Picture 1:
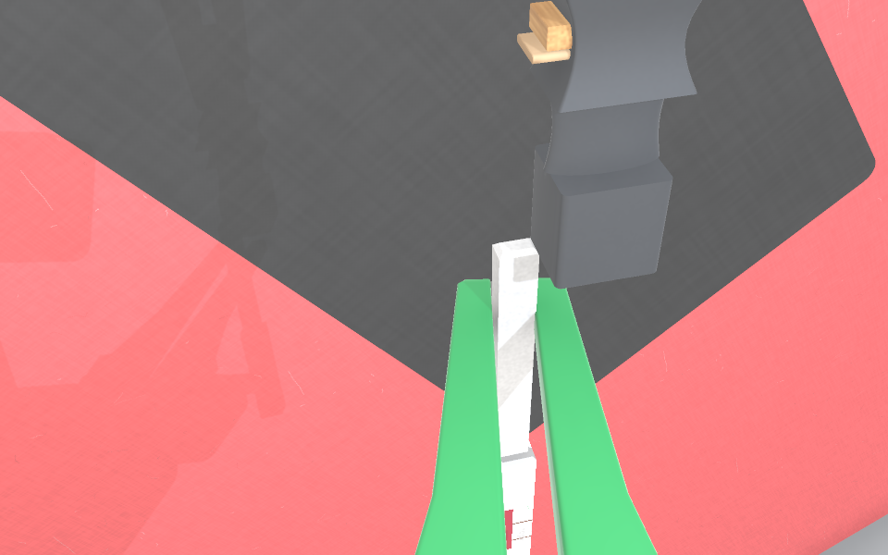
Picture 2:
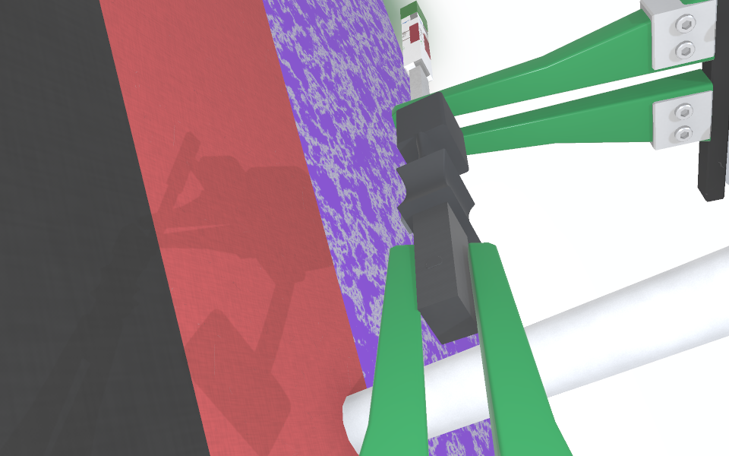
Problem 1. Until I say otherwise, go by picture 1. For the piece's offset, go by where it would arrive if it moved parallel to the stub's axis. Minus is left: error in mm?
12.4 mm

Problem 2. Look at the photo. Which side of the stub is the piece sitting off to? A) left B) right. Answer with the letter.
B

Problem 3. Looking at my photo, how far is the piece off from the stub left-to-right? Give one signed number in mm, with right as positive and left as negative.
+12.4 mm

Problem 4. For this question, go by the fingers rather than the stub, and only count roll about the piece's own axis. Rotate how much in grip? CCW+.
-25°

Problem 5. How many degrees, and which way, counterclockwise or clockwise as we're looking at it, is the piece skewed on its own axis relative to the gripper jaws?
25 degrees counterclockwise

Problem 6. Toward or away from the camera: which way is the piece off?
Toward the camera

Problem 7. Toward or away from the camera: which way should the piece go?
Away from the camera
